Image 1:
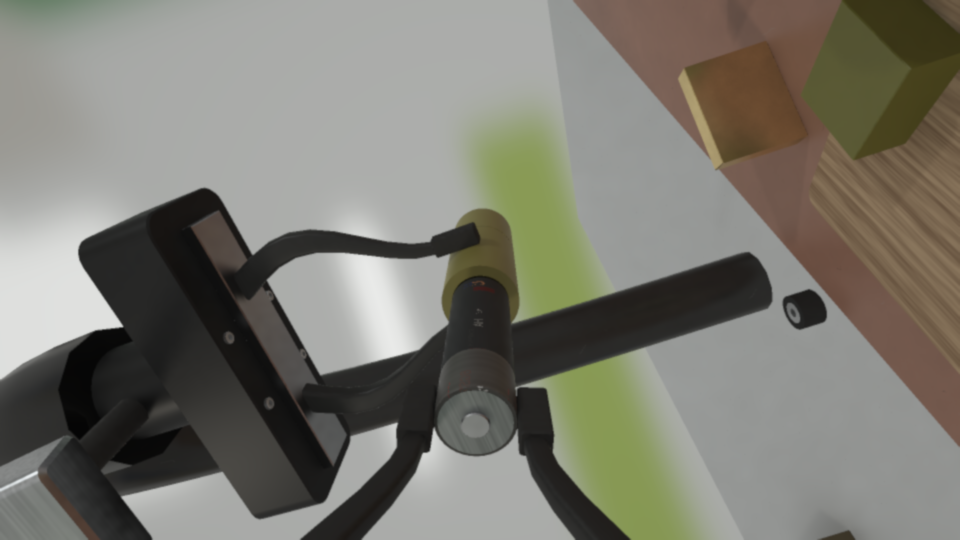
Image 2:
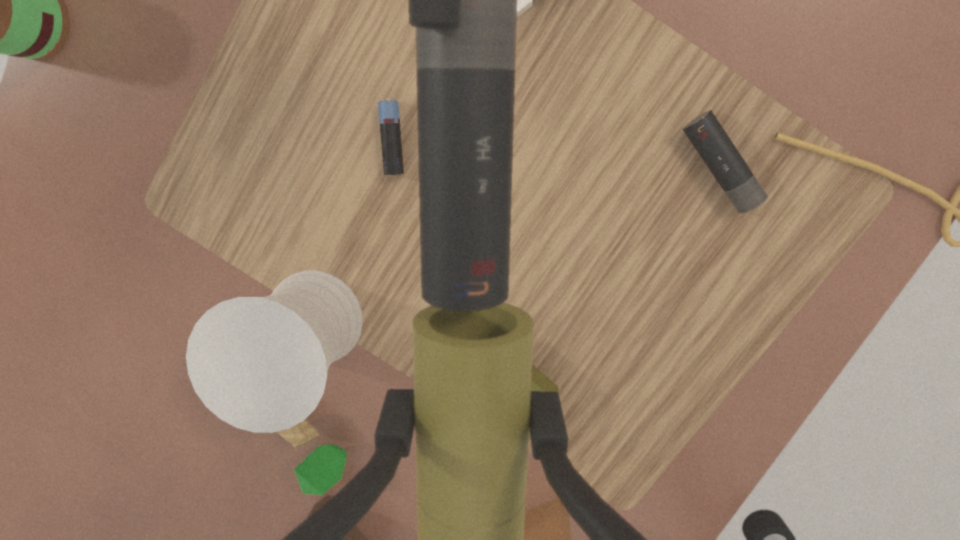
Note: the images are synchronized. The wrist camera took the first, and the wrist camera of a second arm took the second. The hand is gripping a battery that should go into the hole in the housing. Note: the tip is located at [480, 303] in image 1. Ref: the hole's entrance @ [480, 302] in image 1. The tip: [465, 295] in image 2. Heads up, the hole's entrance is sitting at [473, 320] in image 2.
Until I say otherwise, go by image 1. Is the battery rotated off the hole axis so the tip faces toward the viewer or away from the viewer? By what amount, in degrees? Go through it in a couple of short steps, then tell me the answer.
Tip at [480, 303]
50 mm back along its center line: [477, 378]
If it were straight, that would be at [478, 379]
The difference has a component of 0.2 px toward the viewer
At about 3.07 px/mm, that's 0.2 / 3.07 = 0.1 mm
Its rear end leans asin(0.1 / 50) = 0° that way
Final answer: 0°
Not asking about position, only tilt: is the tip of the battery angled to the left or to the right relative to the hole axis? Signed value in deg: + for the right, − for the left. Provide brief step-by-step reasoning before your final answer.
Tip at [480, 303]
50 mm back along its center line: [477, 378]
If it were straight, that would be at [478, 379]
The difference has a component of 0.7 px to the left
At about 3.57 px/mm, that's 0.7 / 3.57 = 0.2 mm
Its rear end leans asin(0.2 / 50) = 0° that way
Final answer: 0
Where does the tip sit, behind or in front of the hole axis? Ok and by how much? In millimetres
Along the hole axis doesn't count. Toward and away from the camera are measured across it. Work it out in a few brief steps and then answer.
Image 1: tip at [480, 303], hole at [480, 302]
Image 2: tip at [465, 295], hole at [473, 320]
Let g be the gap along the axis, d the offset away from image 1's camera, and s the offset to the right in image 1
s ≈ 0.0 mm
In image 1 it looks 0.6 mm out along the axis: 0.42 g + 0.91 d = 0.6
In image 2 it looks 6.1 mm out along the axis: 0.92 g - 0.16 d + 0.36 s = 6.1
Solving: g = 6.2 mm, d = -2.2 mm
Final answer: 2.2 mm in front
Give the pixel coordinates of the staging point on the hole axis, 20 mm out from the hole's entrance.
[479, 326]
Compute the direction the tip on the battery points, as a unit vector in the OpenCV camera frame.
[0.02, -0.36, 0.93]
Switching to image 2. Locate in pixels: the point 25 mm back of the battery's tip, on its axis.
[465, 192]
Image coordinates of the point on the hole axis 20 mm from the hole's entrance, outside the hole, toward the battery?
[474, 241]
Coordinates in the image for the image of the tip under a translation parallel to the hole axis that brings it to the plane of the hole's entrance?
[464, 319]
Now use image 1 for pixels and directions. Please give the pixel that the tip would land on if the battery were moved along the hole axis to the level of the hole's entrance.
[480, 296]
